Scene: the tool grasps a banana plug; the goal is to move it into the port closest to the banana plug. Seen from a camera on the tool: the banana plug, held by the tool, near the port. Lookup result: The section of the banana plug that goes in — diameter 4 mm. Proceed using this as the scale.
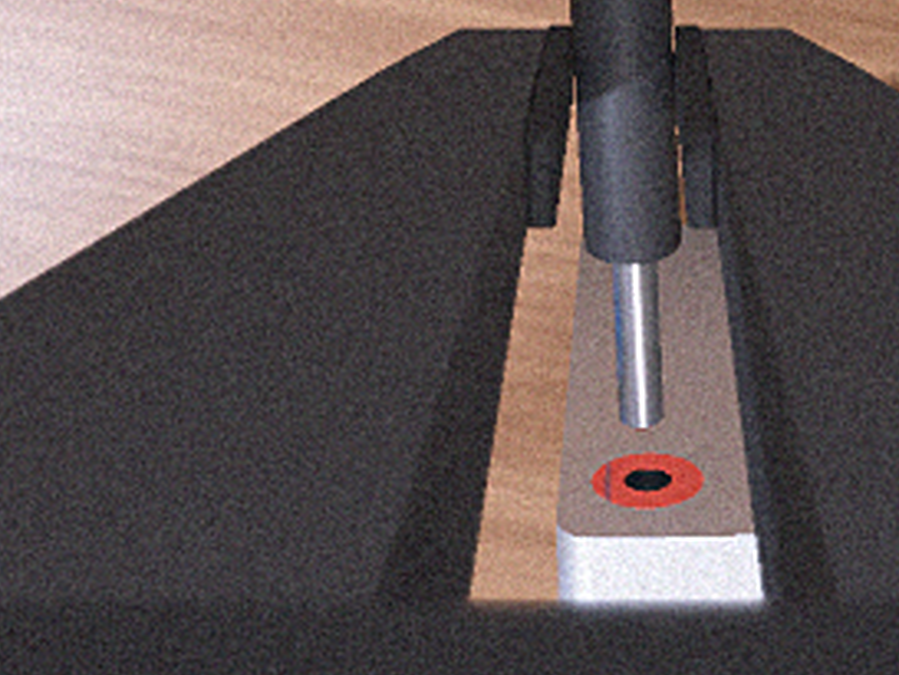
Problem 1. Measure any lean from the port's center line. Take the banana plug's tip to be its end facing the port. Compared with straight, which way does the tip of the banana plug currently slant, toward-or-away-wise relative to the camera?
Away from the camera
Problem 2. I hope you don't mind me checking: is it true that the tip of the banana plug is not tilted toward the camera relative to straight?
Yes
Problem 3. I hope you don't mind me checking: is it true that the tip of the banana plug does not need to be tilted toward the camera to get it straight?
No
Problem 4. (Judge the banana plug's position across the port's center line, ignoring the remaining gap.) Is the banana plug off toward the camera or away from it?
toward
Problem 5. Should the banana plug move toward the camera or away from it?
away
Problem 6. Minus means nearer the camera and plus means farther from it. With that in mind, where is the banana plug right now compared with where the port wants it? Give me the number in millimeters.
-1.0 mm
